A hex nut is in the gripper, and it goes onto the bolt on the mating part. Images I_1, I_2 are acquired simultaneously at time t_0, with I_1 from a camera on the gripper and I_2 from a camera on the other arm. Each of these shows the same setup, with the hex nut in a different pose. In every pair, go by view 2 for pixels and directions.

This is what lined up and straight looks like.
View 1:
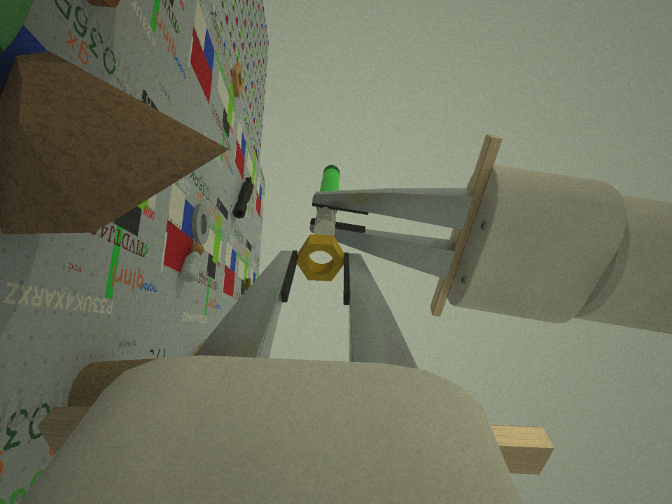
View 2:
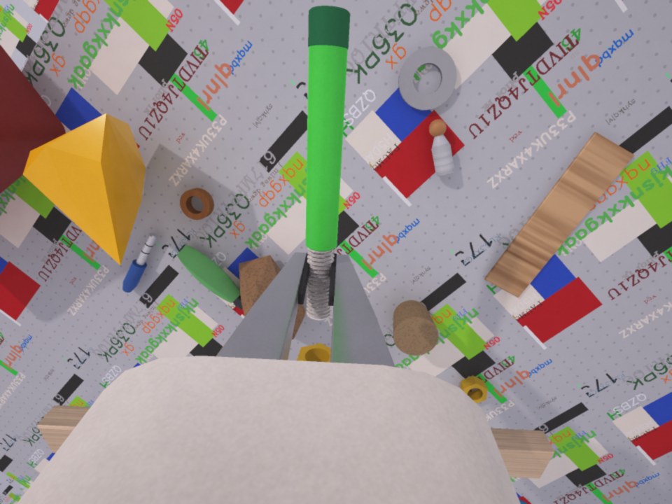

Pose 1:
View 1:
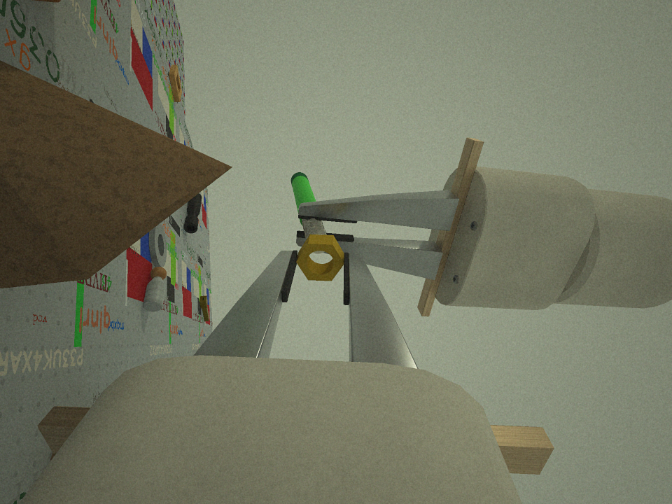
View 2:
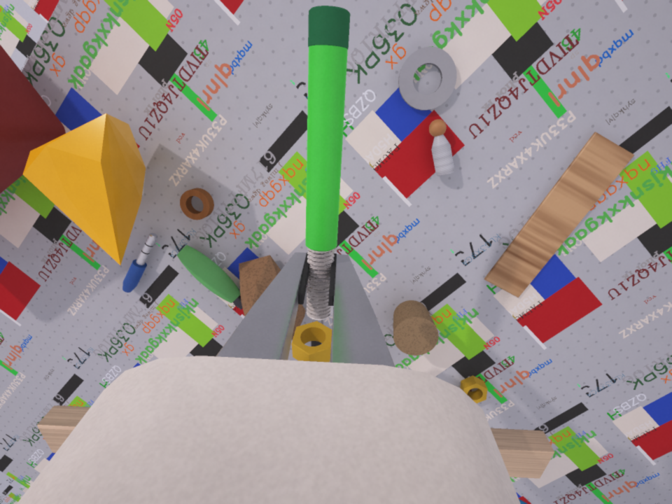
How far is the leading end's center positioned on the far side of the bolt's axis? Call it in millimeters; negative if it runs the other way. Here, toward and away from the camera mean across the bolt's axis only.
0.8
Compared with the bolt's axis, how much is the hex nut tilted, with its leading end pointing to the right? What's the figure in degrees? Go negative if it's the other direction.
-2.2

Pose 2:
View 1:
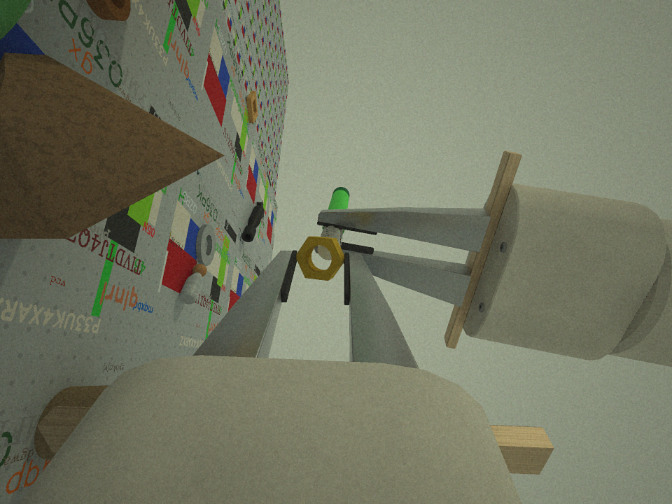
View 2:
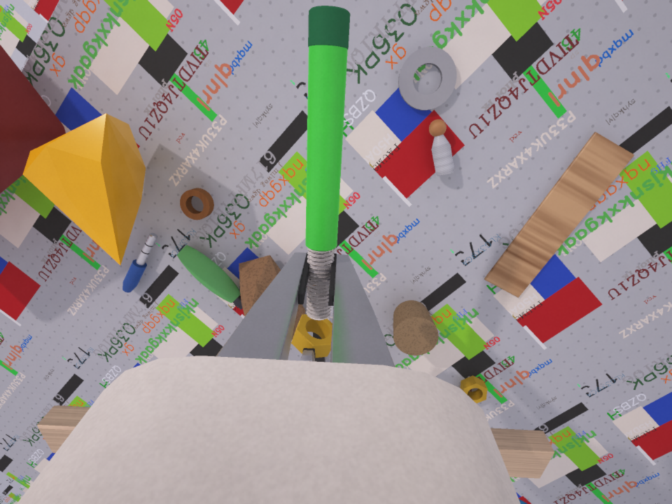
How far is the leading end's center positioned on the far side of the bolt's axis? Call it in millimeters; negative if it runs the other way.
1.6
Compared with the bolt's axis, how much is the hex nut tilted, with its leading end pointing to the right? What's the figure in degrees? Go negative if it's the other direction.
16.5

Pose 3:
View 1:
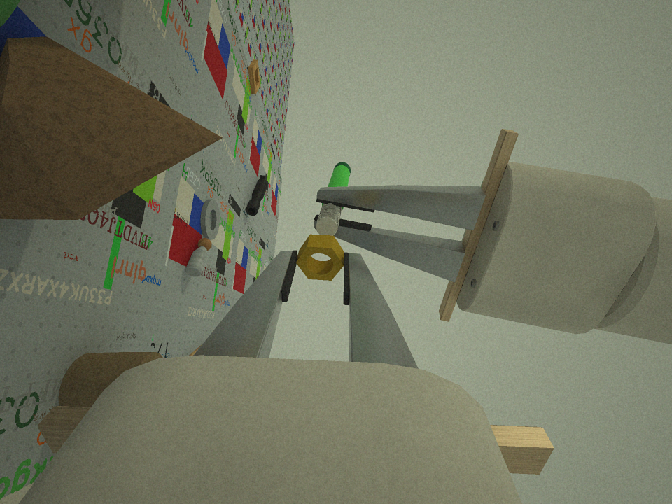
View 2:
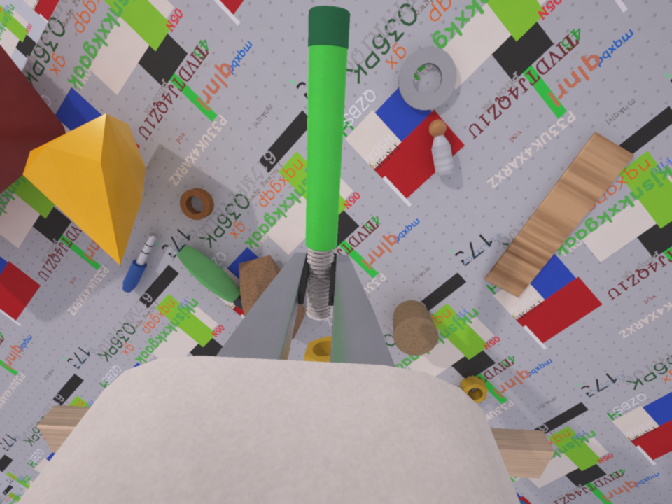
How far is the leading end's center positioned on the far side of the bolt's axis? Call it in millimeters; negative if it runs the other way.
-0.5
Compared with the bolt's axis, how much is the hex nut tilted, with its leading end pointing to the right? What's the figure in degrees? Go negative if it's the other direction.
-9.0

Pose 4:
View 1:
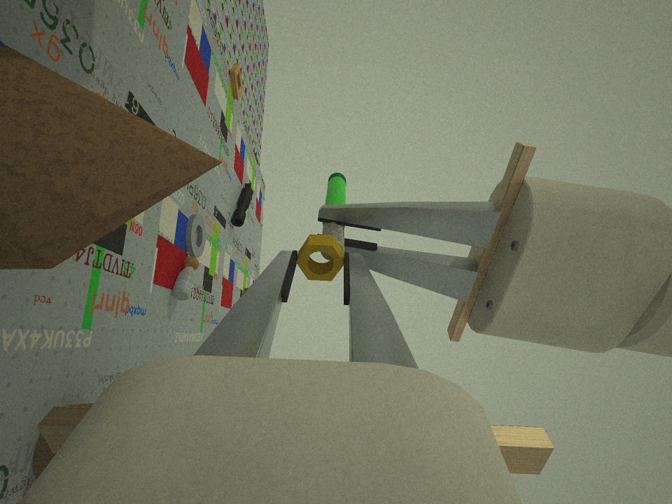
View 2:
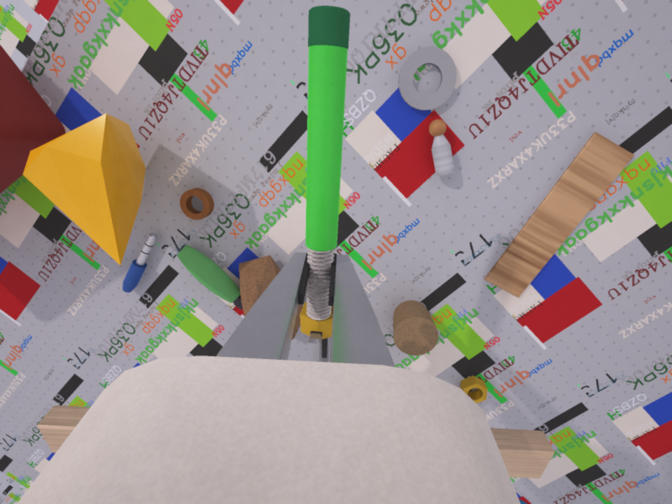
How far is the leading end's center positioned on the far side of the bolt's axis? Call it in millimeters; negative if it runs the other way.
5.0
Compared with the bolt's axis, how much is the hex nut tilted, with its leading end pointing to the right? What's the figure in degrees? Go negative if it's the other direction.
-3.1

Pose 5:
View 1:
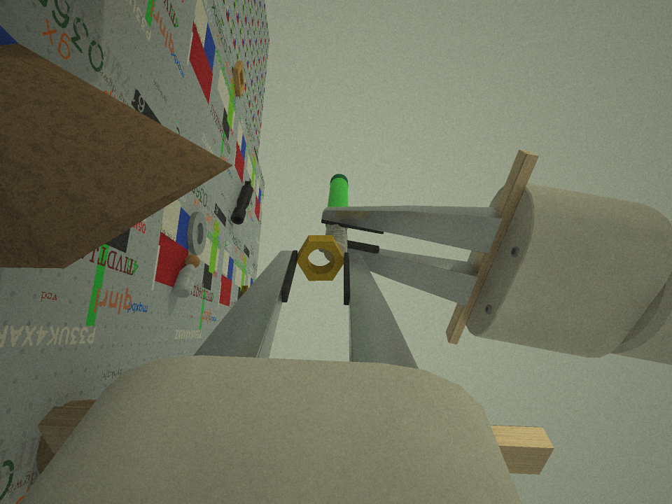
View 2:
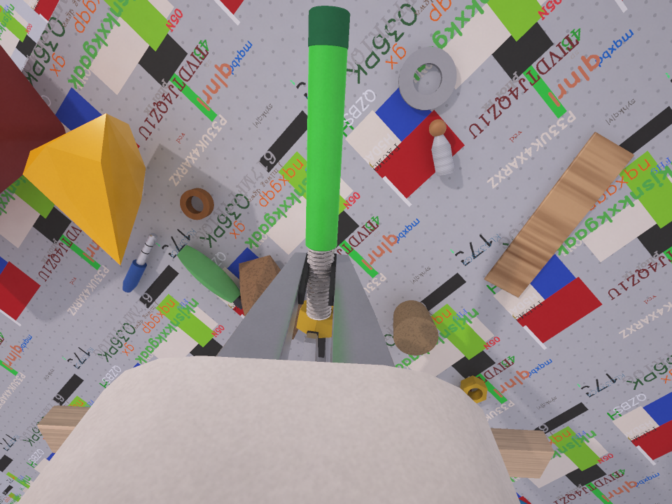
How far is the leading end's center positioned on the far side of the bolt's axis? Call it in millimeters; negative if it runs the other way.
7.4
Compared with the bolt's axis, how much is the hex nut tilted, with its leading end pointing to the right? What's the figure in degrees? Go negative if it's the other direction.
9.1
